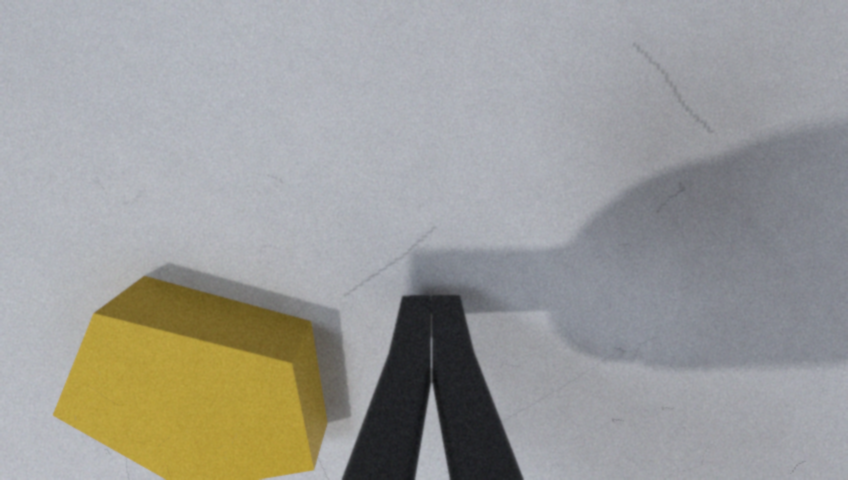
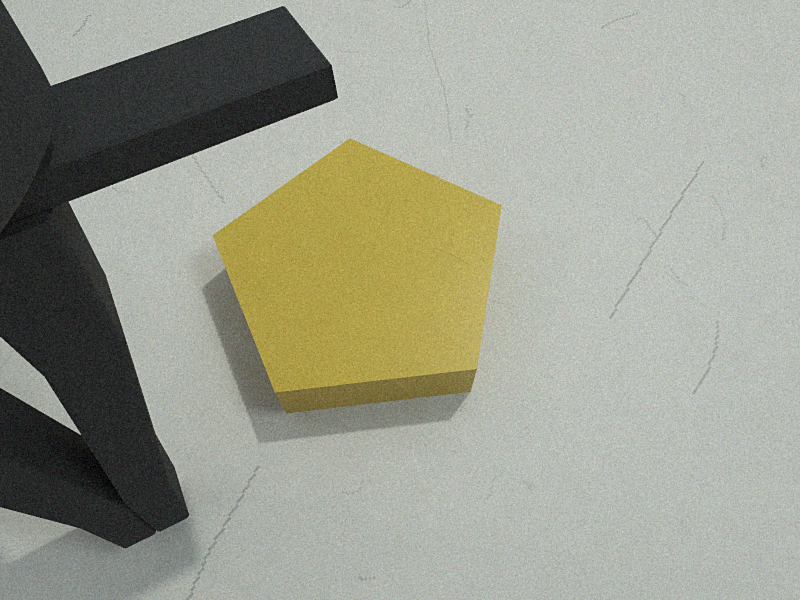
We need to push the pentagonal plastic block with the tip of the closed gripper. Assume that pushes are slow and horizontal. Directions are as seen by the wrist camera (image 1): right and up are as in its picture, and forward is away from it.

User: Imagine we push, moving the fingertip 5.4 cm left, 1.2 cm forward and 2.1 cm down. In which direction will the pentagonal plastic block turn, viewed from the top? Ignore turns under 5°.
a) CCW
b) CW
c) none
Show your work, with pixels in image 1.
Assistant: The push goes from (431, 313) to (259, 372).
In image 1, it goes mostly left.
The center of mass is at (207, 395). Projected to the push's height, it's at (210, 390).
The push's line passes through the center of mass.
Pushing left, through the center of mass, slides it with almost no turn.
Answer: c

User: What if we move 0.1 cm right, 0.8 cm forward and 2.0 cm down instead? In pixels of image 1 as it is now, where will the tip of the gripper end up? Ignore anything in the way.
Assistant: (434, 374)

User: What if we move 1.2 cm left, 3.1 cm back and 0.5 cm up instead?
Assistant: (372, 322)
